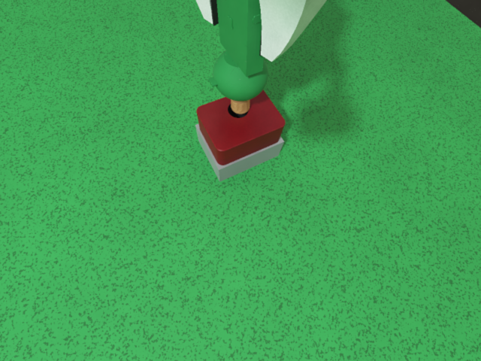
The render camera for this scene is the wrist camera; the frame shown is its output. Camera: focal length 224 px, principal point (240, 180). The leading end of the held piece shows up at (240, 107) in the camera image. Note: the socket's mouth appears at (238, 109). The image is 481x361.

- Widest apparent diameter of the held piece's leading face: 17 px
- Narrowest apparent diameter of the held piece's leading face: 13 px
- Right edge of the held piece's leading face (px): (249, 107)
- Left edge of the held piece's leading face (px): (231, 106)
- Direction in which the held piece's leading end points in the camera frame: [0.00, 0.44, 0.90]
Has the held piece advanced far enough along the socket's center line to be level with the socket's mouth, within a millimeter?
Yes
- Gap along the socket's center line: 0.6 mm
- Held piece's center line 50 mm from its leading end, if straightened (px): (246, 30)
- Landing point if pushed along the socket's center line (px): (240, 107)
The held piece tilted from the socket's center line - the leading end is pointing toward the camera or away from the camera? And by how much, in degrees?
Toward, 3°
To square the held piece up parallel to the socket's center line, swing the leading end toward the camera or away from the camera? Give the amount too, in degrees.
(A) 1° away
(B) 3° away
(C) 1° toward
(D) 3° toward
B
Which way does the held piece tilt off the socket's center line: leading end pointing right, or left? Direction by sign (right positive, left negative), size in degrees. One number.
+3
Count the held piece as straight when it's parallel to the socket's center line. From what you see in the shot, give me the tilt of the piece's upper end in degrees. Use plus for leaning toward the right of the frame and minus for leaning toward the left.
-3°
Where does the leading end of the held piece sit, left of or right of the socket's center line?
Right
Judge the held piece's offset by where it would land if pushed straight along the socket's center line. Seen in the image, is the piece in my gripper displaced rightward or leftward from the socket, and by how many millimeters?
Rightward, 1.4 mm
